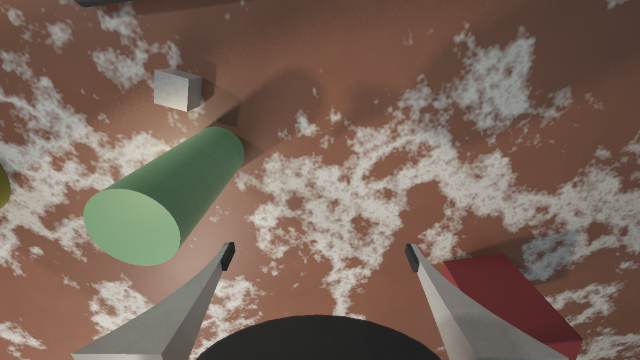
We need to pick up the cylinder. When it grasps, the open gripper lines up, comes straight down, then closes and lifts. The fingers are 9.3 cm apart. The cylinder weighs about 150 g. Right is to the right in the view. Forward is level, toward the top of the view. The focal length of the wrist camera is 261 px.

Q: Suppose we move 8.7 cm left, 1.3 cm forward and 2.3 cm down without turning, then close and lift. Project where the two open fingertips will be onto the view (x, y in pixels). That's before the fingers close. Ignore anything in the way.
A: [101, 203] and [253, 204]

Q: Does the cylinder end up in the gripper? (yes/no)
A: yes

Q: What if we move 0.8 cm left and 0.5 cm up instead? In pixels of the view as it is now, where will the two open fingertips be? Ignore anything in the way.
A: [216, 252] and [392, 254]

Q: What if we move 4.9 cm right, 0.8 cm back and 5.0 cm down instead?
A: [323, 210] and [450, 211]

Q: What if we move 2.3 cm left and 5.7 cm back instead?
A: [211, 317] and [356, 318]

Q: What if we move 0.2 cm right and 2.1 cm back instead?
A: [243, 274] and [403, 276]

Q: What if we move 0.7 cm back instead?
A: [236, 255] and [403, 256]

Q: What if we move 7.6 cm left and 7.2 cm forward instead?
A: [36, 112] and [251, 114]

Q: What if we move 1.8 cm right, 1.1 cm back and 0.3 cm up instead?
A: [269, 265] and [437, 266]

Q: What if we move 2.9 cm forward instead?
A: [227, 200] and [413, 201]
